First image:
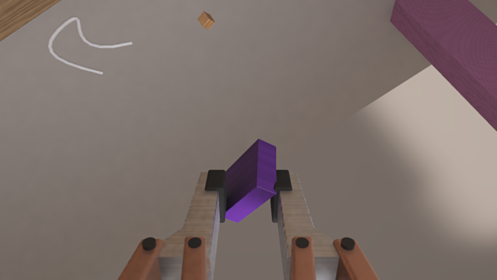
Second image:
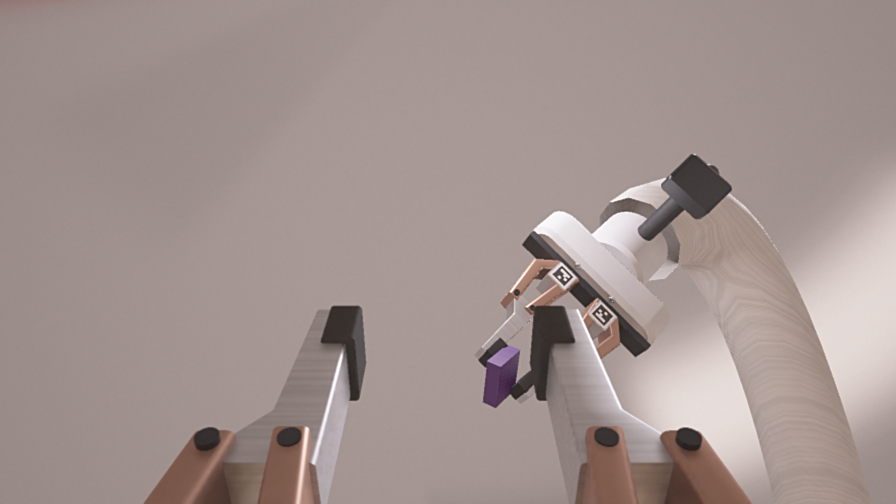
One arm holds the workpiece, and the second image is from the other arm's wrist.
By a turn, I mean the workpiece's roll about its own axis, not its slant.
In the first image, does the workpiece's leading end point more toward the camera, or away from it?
Away
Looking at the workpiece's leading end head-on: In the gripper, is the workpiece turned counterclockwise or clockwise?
Counterclockwise
